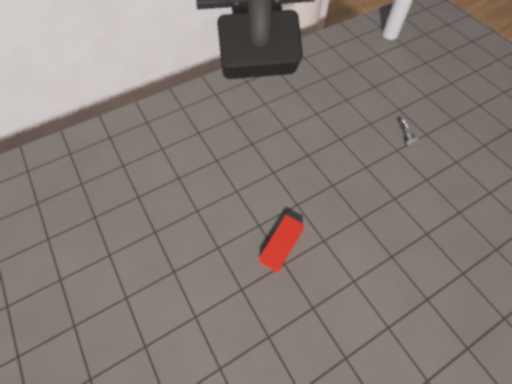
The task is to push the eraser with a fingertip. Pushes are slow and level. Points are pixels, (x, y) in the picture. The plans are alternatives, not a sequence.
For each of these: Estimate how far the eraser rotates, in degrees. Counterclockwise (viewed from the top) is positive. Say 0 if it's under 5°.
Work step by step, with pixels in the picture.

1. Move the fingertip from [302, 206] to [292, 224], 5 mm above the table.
Center of mass: [282, 243]
The line of the push goes through the center of mass.
That leaves almost no lever to turn it.
Answer: 0

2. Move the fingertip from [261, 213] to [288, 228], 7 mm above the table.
Center of mass: [282, 243]
Looking along the push, its line passes 17 mm left of the center of mass.
Pushing on the left turns it clockwise.
Answer: -33

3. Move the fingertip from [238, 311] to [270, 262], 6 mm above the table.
Center of mass: [282, 243]
The line of the push goes through the center of mass.
That leaves almost no lever to turn it.
Answer: 0

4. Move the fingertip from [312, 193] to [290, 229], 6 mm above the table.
Center of mass: [282, 243]
The line of the push goes through the center of mass.
That leaves almost no lever to turn it.
Answer: 0

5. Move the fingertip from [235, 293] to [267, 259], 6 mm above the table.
Center of mass: [282, 243]
The line of the push goes through the center of mass.
That leaves almost no lever to turn it.
Answer: 0

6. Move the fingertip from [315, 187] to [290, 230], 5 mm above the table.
Center of mass: [282, 243]
The line of the push goes through the center of mass.
That leaves almost no lever to turn it.
Answer: 0

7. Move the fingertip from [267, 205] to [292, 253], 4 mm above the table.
Center of mass: [282, 243]
Looking along the push, its line passes 5 mm left of the center of mass.
Pushing on the left turns it clockwise.
Answer: -52

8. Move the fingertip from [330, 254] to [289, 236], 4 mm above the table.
Center of mass: [282, 243]
Looking along the push, its line passes 11 mm right of the center of mass.
Pushing on the right turns it counterclockwise.
Answer: 33
